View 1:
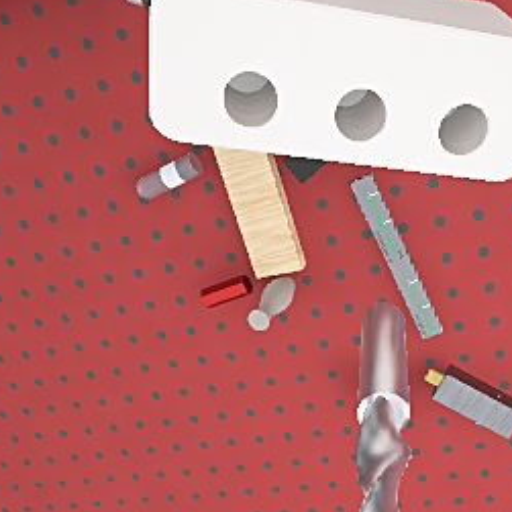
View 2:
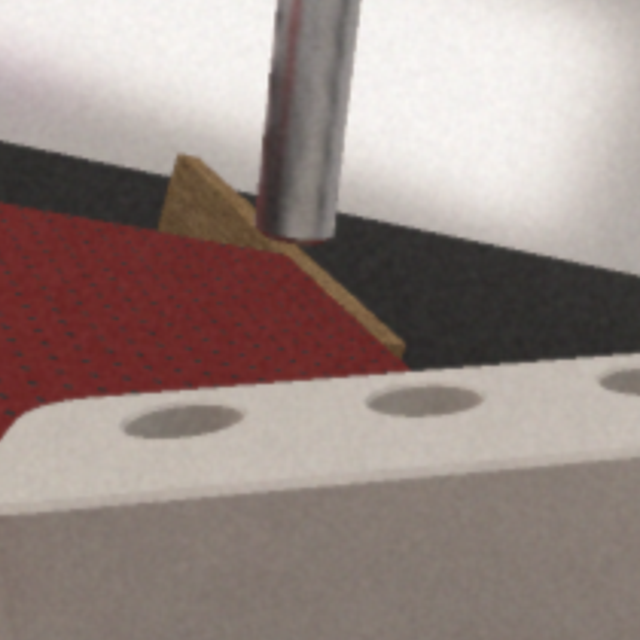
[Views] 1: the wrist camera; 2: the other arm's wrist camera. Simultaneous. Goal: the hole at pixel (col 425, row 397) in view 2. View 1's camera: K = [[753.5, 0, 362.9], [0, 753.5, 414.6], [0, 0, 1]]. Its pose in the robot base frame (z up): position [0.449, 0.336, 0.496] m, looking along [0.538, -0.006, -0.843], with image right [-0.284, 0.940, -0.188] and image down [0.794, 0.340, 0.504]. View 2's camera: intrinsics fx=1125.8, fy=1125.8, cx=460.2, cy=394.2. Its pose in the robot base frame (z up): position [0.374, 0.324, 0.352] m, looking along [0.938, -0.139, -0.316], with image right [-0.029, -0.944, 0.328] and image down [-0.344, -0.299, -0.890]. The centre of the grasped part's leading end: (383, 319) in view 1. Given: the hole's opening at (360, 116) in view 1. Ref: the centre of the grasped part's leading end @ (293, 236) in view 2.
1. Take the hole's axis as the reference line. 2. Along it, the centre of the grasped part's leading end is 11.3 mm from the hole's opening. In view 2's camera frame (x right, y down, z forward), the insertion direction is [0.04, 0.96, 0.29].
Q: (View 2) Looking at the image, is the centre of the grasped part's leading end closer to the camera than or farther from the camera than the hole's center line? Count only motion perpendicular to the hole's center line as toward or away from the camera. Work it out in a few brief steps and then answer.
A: View 2: leading end at (293, 236), hole at (425, 397)
View 1: leading end at (383, 319), hole at (360, 116)
Let g be the gap along the axis, d the offset away from view 2's camera, and s the offset to the right in view 2
s ≈ -14.8 mm
In view 2 it looks 24.3 mm out along the axis: 0.96 g + 0.29 d + 0.02 s = 24.3
In view 1 it looks 47.9 mm out along the axis: 0.35 g + 0.75 d - 0.56 s = 47.9
Solving: g = 11.3 mm, d = 47.6 mm
Answer: farther

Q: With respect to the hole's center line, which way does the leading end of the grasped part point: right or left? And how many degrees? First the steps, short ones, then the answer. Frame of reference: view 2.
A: Leading end at (293, 236)
30 mm back along its center line: (316, 20)
If it were straight, that would be at (273, 18)
The difference has a component of 43.1 px right
At about 7.4 px/mm, that's 43.1 / 7.4 = 5.8 mm
Its back end leans asin(5.8 / 30) = 11° that way, so its leading end points left
Answer: left, 11°

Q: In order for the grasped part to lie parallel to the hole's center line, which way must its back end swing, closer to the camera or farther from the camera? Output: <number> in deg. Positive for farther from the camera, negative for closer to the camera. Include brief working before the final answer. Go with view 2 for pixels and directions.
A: If it were straight, the grasped part would be seen about 82° from end-on
It's seen about 77° from end-on
Its back end leans 82 - 77 = 5° closer to the camera, so its leading end points farther from the camera
Answer: 5
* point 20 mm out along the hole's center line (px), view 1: (375, 148)
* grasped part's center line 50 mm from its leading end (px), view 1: (383, 426)
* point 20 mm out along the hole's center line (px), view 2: (415, 212)
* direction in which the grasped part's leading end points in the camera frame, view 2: [-0.16, 0.93, 0.34]
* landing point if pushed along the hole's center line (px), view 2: (299, 313)
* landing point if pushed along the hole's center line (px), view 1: (376, 297)

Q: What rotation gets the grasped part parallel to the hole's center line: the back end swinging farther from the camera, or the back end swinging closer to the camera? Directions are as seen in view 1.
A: farther

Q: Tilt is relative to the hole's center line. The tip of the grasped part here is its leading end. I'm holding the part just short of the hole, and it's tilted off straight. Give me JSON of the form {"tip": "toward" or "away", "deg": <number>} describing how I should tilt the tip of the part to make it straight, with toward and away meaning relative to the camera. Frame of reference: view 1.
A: {"tip": "toward", "deg": 10}
